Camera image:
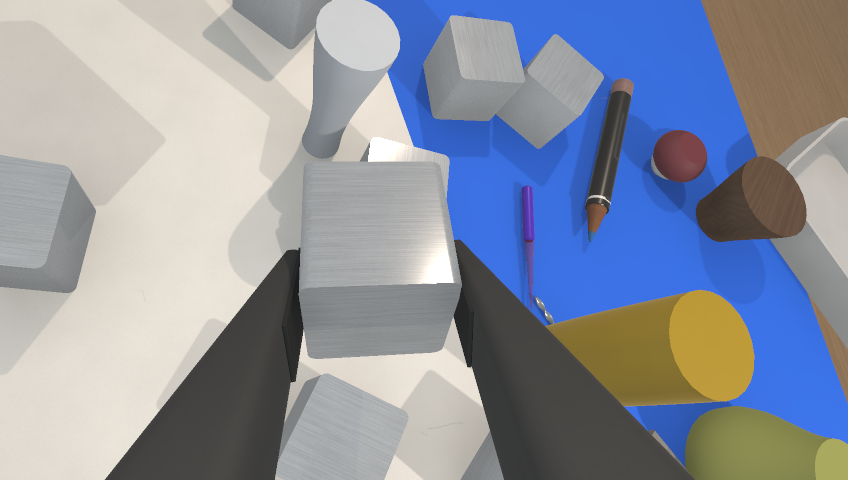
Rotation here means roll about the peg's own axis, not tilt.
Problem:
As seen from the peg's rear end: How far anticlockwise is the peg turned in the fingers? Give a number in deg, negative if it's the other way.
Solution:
-4

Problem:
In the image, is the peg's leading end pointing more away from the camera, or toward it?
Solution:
away
